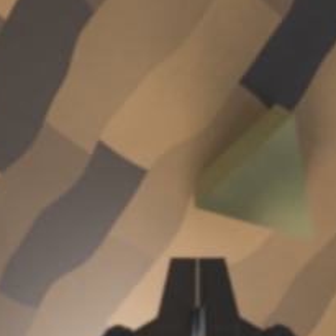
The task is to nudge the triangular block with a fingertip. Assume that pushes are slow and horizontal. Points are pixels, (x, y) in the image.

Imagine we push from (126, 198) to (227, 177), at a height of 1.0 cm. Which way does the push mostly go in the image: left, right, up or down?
right

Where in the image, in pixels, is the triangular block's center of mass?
(260, 176)

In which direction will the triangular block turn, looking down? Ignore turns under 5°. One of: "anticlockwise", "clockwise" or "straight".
straight
